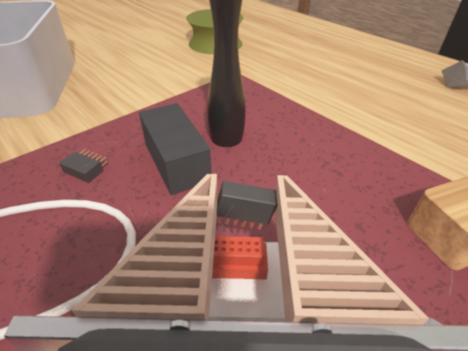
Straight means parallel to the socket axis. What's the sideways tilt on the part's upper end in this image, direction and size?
Right, 12°

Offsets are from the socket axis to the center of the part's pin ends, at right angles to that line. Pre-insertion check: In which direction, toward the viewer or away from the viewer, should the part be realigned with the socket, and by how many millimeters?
Toward the viewer, 6.3 mm

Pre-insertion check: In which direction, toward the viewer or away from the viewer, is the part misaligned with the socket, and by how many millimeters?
Away from the viewer, 6.3 mm

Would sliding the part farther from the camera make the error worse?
Yes

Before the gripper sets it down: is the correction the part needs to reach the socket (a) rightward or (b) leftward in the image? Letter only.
b

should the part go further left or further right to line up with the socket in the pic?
further left
